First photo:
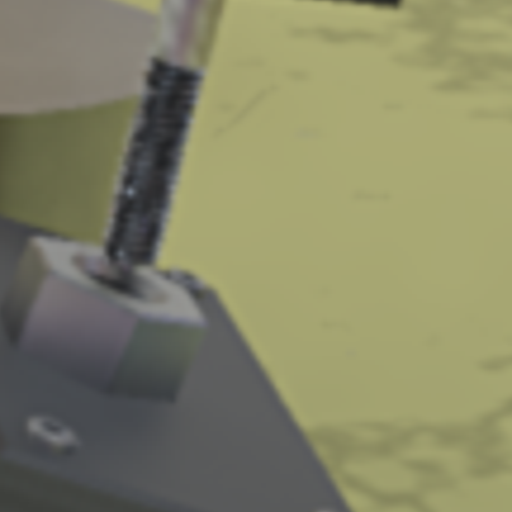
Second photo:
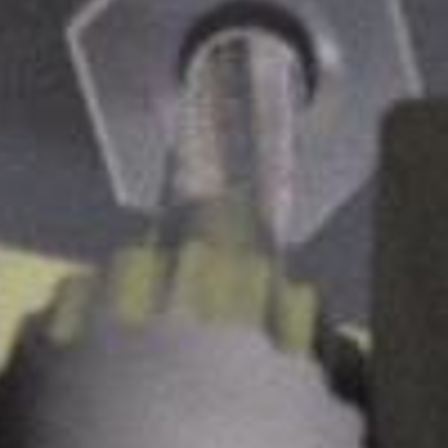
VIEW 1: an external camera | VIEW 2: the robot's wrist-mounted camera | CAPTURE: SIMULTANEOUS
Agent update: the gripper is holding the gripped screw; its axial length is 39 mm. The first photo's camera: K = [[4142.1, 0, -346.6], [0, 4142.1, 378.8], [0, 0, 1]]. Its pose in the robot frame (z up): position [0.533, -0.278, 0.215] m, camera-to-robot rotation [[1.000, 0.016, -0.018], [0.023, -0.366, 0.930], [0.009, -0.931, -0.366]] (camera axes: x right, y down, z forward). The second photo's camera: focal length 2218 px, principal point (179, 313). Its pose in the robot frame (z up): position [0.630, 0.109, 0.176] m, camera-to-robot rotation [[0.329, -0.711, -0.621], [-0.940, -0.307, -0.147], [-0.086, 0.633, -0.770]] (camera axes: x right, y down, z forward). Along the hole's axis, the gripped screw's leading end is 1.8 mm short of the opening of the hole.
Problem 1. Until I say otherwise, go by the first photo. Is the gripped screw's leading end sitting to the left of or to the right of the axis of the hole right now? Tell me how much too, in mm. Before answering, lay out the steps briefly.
Tip at (127, 261), hole at (120, 278)
Gap along the axis ≈ 1.8 mm
Pushed straight in, it lands at (119, 278)
Its miss has a component of 0.3 px to the left
Scale that way ≈ 10.56 px/mm
Offset = 0.3 / 10.56 = 0.0 mm
=> 0.0 mm

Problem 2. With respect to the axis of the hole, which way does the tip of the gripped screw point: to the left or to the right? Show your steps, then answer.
Tip at (127, 261)
20 mm back along its center line: (178, 60)
If it were straight, that would be at (211, 71)
The difference has a component of 34.6 px to the left
At about 10.73 px/mm, that's 34.6 / 10.73 = 3.2 mm
Its rear end leans asin(3.2 / 20) = 9° that way, so its tip points to the right
=> Right

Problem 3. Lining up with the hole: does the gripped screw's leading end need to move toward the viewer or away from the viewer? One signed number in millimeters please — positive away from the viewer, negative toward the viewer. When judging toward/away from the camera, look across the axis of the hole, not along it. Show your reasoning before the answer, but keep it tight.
The first photo: tip at (127, 261), hole at (120, 278)
The second photo: tip at (246, 82), hole at (248, 75)
Let g be the gap along the axis, d the offset away from the first photo's camera, and s the offset to the right in the first photo
s ≈ 0.0 mm
In the first photo it looks 1.7 mm out along the axis: 0.97 g + 0.25 d = 1.7
In the second photo it looks -0.2 mm across the axis (right is positive): -0.78 d + 0.63 s = -0.2
Solving: g = 1.7 mm, d = 0.3 mm
=> -0.3
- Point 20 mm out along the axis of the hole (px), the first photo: (203, 88)
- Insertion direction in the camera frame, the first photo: [-0.36, 0.88, 0.31]
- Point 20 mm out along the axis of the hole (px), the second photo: (261, 184)
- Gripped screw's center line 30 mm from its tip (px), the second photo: (195, 365)
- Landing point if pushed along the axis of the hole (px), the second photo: (245, 74)
